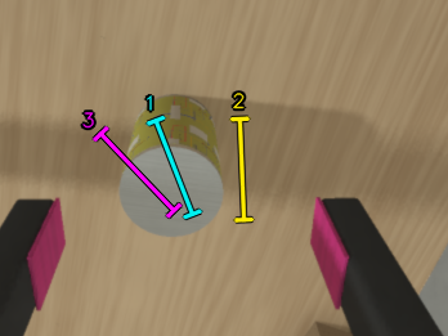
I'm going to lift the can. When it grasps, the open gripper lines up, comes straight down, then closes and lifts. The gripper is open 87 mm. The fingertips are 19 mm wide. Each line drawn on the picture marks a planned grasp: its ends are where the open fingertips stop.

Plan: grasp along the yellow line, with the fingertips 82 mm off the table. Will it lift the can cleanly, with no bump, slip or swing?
No.
